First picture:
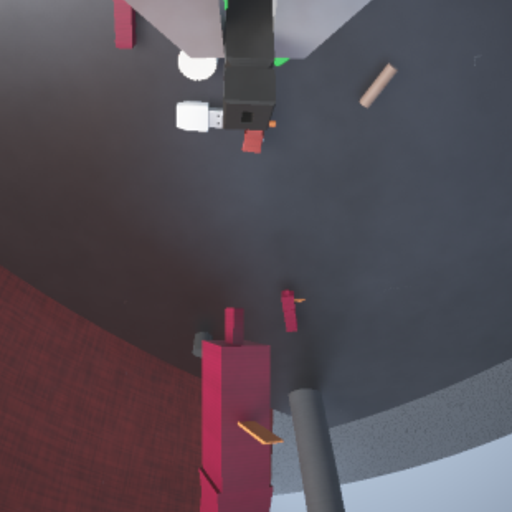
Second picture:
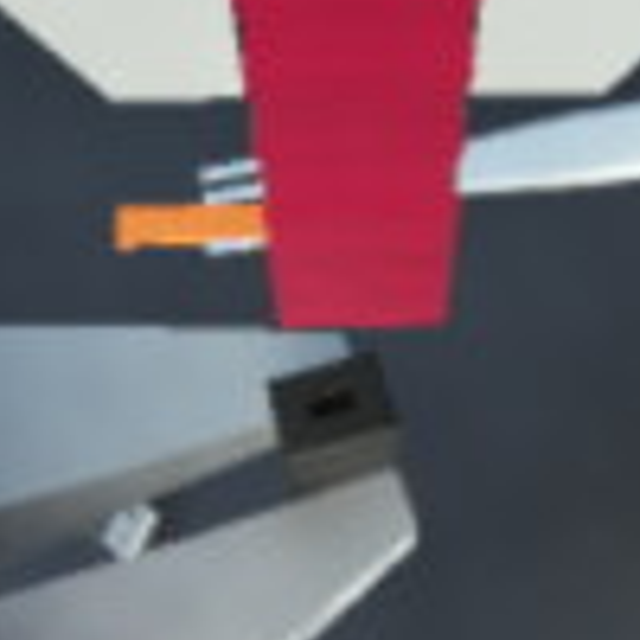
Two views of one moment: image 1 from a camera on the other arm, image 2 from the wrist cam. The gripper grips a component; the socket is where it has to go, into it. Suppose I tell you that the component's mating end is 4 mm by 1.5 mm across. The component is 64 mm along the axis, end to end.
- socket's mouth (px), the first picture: [247, 117]
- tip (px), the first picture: [234, 308]
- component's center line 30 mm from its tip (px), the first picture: [234, 498]
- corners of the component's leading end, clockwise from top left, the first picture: [225, 308], [233, 308], [243, 308], [235, 308]
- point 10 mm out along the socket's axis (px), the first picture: [247, 178]
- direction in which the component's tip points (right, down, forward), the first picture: [0.00, -0.94, 0.33]
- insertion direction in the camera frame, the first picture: [0.00, -0.94, 0.33]
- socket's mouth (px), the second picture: [331, 404]
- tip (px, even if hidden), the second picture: [360, 303]
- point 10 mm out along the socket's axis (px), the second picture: [328, 370]
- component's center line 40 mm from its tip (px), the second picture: [357, 29]
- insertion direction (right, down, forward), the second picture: [-0.01, 0.21, 0.98]
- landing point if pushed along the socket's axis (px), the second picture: [362, 414]
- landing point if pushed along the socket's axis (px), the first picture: [236, 123]

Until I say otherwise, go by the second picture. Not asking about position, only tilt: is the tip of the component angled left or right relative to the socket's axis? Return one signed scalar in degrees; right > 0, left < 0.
0.0

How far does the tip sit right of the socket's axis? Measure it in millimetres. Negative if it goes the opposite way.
2.6

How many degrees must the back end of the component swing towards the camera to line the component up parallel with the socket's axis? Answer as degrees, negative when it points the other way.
0.0

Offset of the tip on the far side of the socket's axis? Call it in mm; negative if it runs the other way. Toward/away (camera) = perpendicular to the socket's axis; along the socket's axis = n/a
-1.1

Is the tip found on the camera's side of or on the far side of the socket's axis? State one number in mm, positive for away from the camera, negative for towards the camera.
-1.1

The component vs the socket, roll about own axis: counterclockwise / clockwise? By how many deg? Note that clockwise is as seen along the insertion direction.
Unclear from this view: probably between 34.0 degrees clockwise and 3.0 degrees clockwise. I'd look again from closer, or from another side.
